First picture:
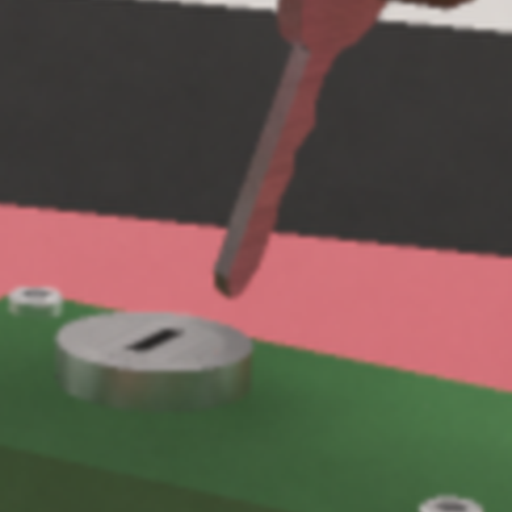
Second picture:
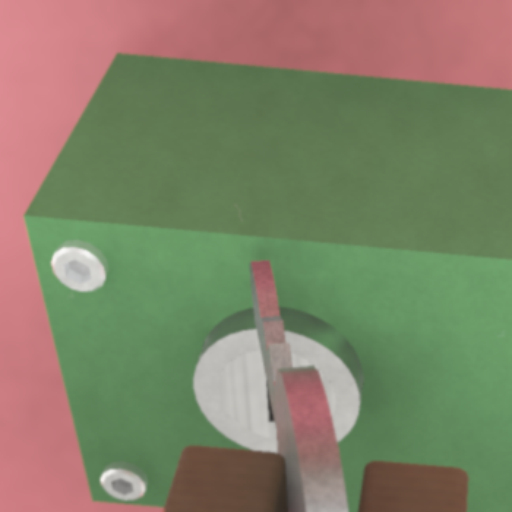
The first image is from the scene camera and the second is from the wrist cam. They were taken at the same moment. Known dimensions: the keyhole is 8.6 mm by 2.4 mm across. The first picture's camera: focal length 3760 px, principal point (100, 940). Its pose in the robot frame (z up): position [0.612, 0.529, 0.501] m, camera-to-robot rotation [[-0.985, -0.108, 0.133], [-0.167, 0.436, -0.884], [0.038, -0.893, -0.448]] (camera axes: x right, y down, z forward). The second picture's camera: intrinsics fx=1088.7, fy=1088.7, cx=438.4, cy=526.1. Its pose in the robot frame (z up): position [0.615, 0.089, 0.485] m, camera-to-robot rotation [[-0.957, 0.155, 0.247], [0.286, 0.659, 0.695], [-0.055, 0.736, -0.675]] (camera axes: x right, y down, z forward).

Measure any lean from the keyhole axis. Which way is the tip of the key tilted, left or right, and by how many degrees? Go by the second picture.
Left, 14 degrees

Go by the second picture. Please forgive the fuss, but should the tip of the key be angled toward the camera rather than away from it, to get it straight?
Yes

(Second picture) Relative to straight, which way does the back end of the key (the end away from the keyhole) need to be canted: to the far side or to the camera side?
Far side

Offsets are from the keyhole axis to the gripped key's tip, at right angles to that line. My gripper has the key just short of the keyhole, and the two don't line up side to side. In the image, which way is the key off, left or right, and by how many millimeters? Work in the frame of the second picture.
Left, 5 mm

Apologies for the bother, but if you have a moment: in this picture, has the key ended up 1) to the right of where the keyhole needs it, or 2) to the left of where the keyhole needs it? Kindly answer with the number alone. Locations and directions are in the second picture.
2

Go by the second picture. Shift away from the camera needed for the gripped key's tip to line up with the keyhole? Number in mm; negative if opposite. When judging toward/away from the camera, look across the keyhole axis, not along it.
17

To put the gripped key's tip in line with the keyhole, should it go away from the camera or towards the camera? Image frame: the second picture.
Away
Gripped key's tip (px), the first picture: (228, 293)
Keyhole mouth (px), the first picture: (155, 340)
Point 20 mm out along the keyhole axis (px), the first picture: (164, 147)
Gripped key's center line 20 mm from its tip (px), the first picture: (292, 119)
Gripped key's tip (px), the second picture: (258, 273)
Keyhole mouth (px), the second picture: (276, 396)
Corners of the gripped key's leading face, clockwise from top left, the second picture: (249, 264), (267, 263), (268, 283), (250, 284)
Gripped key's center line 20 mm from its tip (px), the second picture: (281, 381)
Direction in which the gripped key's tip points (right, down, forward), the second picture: [-0.23, -0.68, 0.70]
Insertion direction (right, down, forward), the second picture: [0.05, -0.74, 0.68]
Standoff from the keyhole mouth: 1 mm
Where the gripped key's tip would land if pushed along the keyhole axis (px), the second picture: (259, 271)
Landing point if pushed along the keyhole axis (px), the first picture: (228, 298)
